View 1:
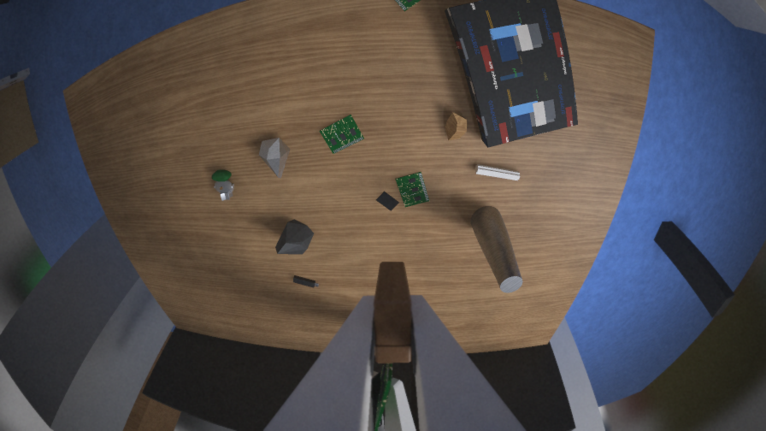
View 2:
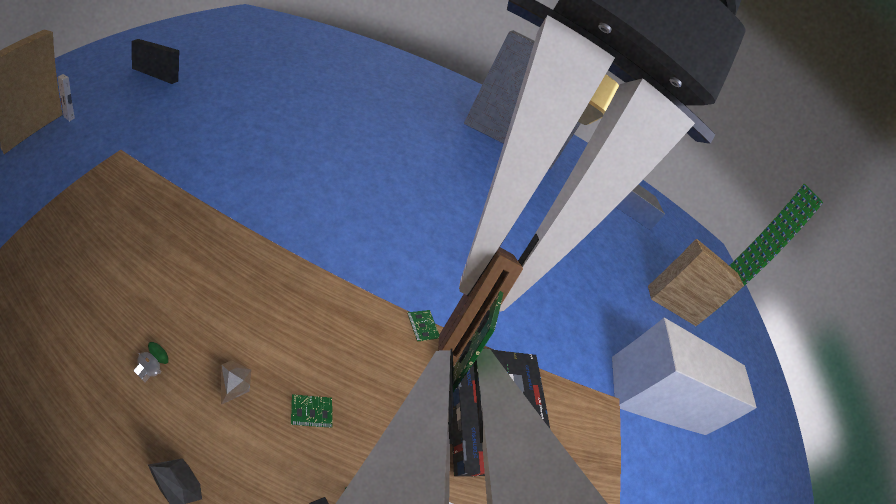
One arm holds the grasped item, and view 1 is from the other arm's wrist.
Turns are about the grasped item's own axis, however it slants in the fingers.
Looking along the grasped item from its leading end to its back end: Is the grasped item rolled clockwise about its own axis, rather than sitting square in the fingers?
No
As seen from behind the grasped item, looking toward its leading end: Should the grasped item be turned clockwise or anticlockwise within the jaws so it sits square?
Anticlockwise
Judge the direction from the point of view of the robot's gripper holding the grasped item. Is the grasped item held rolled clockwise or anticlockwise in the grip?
Clockwise
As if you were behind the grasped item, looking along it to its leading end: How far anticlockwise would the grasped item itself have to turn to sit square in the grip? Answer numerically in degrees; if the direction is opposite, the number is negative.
30
